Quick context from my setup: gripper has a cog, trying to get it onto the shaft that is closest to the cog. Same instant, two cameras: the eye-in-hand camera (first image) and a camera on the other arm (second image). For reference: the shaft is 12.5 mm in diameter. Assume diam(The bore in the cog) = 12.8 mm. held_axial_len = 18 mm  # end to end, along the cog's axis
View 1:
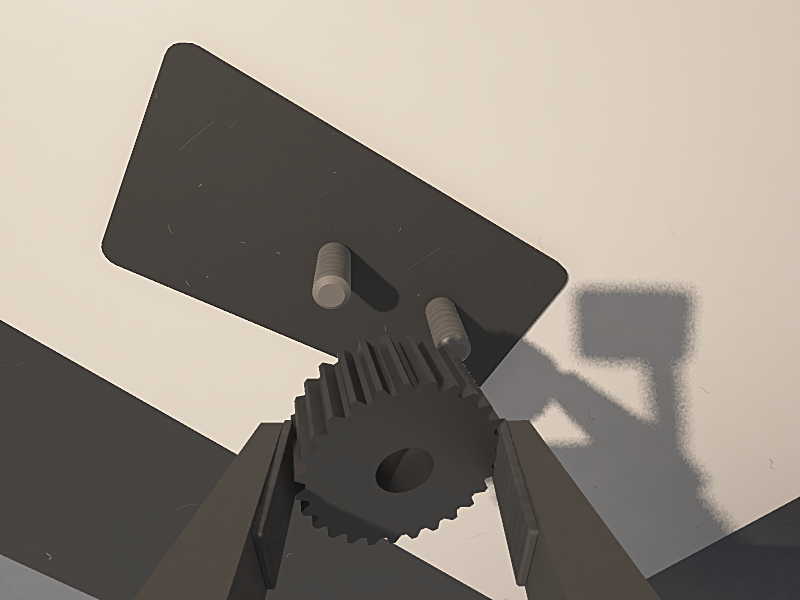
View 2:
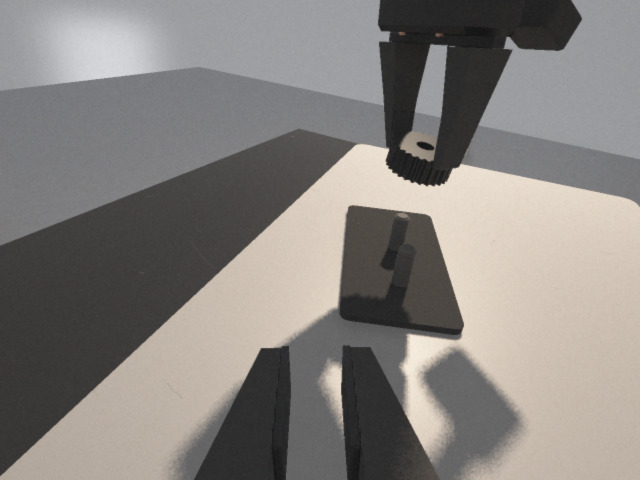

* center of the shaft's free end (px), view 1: (331, 295)
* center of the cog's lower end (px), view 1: (385, 414)
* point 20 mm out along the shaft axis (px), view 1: (328, 328)
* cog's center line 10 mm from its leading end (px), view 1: (395, 444)
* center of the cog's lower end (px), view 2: (416, 168)
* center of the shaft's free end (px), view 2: (402, 215)
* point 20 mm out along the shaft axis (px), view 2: (407, 192)
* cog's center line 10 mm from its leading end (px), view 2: (421, 156)
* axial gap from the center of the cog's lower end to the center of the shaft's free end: 46.1 mm
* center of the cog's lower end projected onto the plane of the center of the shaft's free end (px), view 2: (403, 225)
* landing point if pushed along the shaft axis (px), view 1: (376, 318)

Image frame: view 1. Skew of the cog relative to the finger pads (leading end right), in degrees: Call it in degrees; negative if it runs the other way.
-14

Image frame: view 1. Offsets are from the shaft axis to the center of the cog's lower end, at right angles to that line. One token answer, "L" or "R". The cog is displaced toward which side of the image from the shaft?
R

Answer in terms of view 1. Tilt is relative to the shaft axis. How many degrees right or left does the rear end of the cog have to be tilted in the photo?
9° left.

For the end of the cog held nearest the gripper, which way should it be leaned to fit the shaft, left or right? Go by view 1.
left

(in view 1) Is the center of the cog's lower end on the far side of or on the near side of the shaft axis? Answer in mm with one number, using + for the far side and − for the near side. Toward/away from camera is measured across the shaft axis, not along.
8.9

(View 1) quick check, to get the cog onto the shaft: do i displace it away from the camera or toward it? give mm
toward the camera, 8.9 mm

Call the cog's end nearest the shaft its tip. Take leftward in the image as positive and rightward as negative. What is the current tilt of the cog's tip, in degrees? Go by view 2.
7°

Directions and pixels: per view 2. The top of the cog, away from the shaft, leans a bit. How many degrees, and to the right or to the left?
7° to the right
